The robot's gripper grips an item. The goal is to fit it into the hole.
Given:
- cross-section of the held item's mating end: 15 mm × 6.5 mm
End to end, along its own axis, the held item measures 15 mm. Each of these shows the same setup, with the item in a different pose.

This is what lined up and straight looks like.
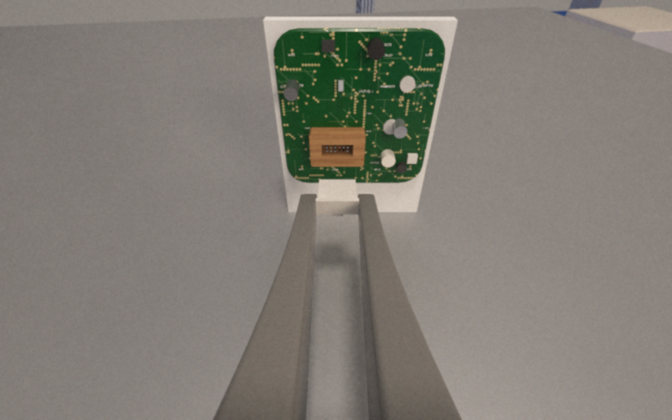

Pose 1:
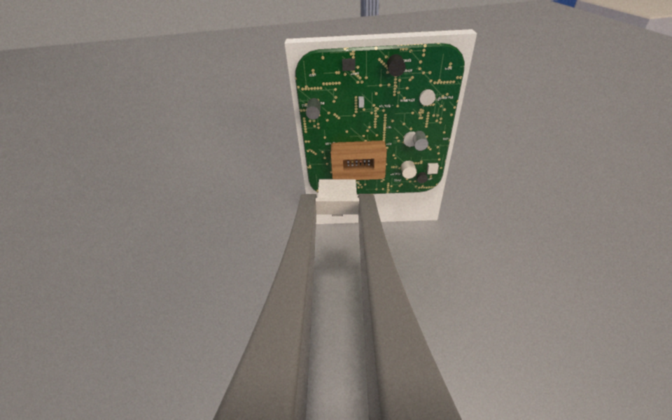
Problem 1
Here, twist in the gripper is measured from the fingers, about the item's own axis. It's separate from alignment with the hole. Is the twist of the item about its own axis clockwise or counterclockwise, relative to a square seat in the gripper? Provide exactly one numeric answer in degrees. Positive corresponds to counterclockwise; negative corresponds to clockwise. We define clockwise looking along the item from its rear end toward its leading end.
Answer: 0
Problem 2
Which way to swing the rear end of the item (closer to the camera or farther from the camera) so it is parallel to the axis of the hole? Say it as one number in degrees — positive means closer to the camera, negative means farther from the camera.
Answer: 0
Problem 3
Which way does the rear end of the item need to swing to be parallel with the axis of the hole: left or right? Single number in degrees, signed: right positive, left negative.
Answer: 0
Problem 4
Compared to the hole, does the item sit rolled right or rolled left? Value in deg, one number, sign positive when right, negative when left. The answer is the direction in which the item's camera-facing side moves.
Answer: 3
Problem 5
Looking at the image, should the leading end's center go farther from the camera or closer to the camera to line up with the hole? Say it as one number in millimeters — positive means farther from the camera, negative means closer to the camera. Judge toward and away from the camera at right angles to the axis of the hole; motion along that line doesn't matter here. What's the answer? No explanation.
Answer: 7
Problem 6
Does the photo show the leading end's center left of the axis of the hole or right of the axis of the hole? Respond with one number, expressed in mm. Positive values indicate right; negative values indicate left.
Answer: -10
